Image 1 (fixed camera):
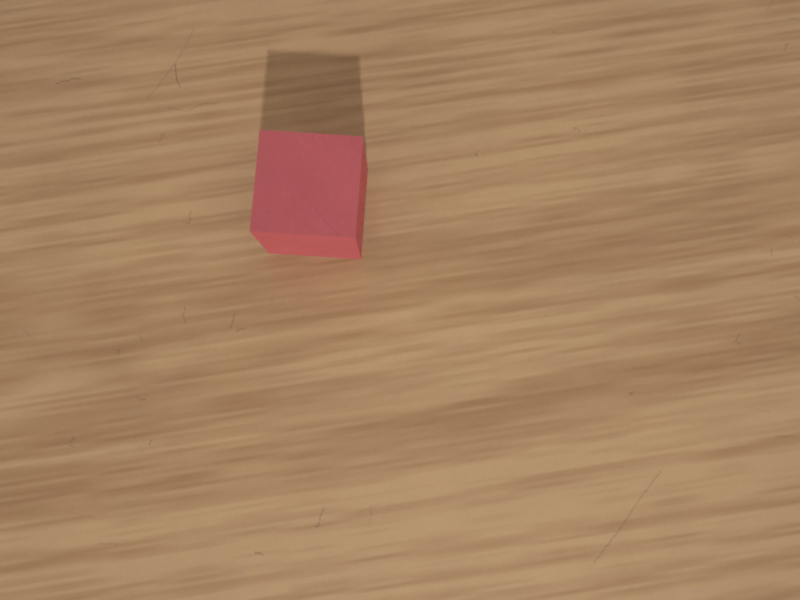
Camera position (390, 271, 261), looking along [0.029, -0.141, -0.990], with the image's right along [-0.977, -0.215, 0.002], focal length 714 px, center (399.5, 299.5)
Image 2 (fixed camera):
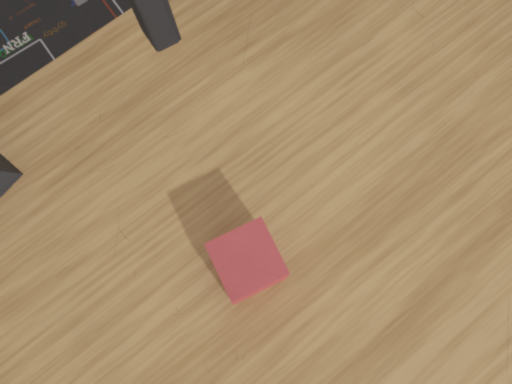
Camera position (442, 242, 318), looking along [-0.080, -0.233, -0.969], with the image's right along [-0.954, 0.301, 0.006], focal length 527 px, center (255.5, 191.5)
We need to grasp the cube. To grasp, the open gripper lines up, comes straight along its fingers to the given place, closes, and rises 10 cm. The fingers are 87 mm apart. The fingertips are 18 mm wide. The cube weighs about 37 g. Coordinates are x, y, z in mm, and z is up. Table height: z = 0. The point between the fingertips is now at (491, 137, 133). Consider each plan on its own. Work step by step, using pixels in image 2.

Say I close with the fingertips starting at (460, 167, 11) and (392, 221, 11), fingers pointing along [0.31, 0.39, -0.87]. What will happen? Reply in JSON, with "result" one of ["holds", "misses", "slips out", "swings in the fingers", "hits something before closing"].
Open fingertips: (185, 211) and (324, 263)
Their height above the table: 11 mm
Way in: clear.
The fingers overlap it by 25 mm from their tips.
They meet a corner or a slope.
That's too steep for friction to hold.
Answer: {"result": "slips out"}

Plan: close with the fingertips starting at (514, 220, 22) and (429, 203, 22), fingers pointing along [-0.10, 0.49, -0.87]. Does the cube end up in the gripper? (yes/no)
Open fingertips: (113, 327) and (253, 249)
Their height above the table: 22 mm
Way in: a finger hits the cube at (243, 225).
Answer: no
